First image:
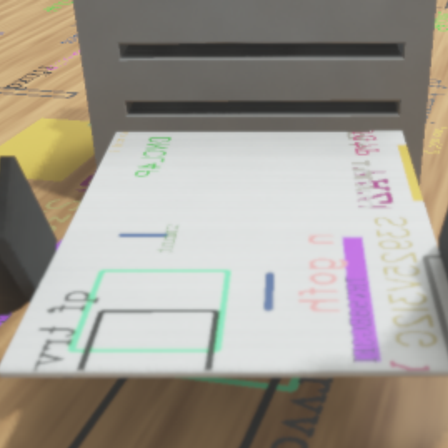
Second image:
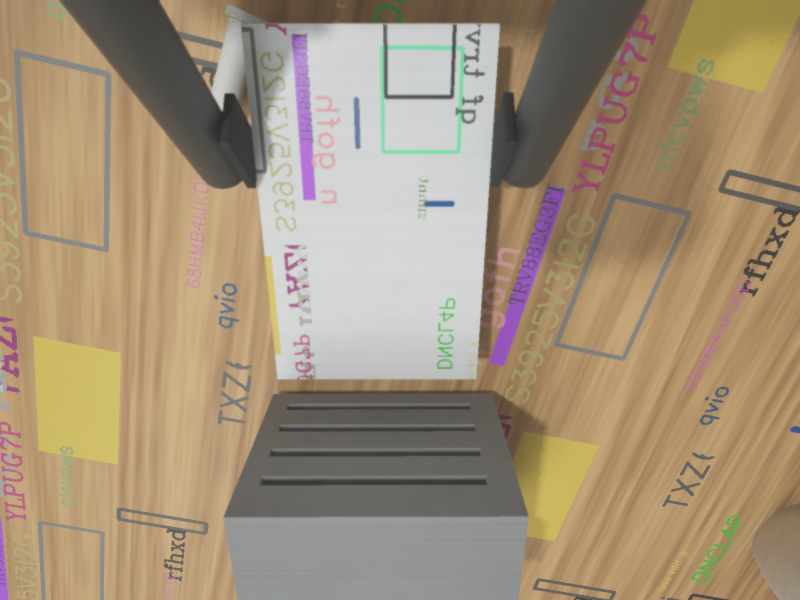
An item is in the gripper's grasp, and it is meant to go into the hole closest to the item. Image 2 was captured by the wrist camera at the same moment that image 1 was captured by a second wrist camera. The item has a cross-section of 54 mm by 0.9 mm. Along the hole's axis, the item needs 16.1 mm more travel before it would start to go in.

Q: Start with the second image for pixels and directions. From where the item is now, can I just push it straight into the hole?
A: Yes. It's lined up and straight, so guide it straight in.
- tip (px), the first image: (259, 133)
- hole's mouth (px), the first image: (262, 108)
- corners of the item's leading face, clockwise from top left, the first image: (124, 131), (394, 131), (394, 136), (124, 136)
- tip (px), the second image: (377, 378)
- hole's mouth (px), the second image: (377, 427)
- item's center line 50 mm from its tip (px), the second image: (373, 195)
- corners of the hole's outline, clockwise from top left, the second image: (280, 425), (474, 424), (475, 430), (278, 430)
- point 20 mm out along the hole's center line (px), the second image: (375, 366)
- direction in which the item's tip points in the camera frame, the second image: [0.00, 0.92, 0.38]
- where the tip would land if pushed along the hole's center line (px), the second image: (378, 427)
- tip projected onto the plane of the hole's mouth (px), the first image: (261, 108)
